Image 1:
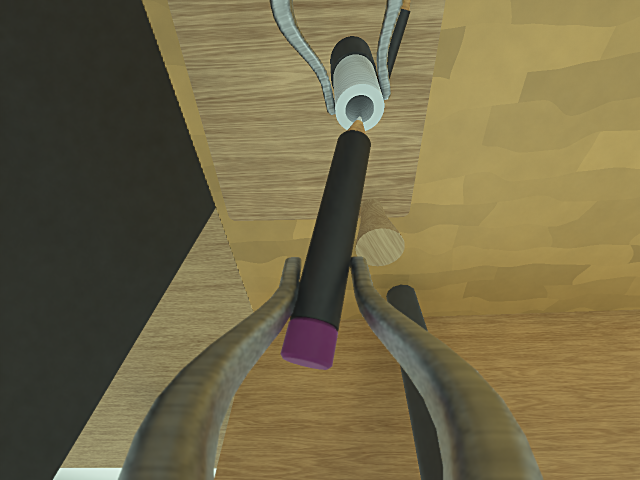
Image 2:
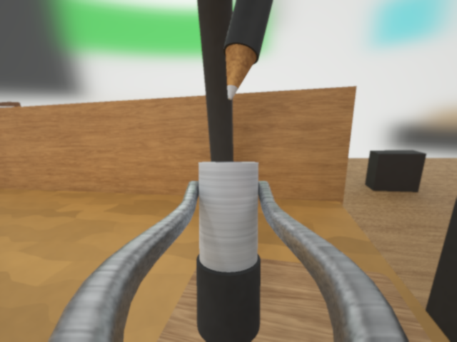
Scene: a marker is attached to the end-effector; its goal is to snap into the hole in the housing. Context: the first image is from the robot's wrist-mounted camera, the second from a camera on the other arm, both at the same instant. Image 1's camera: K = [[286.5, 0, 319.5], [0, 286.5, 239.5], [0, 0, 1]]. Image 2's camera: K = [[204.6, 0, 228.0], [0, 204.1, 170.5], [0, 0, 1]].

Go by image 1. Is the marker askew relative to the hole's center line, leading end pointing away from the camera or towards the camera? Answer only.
towards

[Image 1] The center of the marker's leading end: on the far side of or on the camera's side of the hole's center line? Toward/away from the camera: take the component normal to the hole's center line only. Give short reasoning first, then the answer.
Image 1: leading end at [359, 118], hole at [359, 109]
Image 2: leading end at [229, 98], hole at [228, 162]
Let g be the gap along the axis, d the offset away from image 1's camera, and s the offset to the right in image 1
s ≈ -0.7 mm
In image 1 it looks 3.7 mm out along the axis: 0.44 g + 0.9 d = 3.7
In image 2 it looks 26.9 mm out along the axis: 1.0 g + 0.02 d = 26.9
Solving: g = 27.1 mm, d = -9.1 mm
Answer: camera's side

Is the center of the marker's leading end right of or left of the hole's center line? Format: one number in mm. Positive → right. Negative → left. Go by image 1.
-0.7

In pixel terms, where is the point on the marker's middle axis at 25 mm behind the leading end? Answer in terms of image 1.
[352, 152]

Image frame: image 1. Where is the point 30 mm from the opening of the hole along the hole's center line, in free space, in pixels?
[364, 137]

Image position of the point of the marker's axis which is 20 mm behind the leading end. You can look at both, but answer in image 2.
[241, 54]

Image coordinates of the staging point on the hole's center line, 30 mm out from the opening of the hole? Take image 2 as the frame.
[228, 98]

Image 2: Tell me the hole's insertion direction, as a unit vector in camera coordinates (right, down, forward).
[0.00, 1.00, 0.06]

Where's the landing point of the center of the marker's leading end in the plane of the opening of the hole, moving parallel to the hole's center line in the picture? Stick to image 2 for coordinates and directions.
[229, 162]

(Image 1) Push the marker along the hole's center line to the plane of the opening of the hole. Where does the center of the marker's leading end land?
[355, 94]

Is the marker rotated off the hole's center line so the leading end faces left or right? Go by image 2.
left

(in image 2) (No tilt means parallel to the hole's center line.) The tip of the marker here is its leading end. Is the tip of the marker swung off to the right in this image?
No.
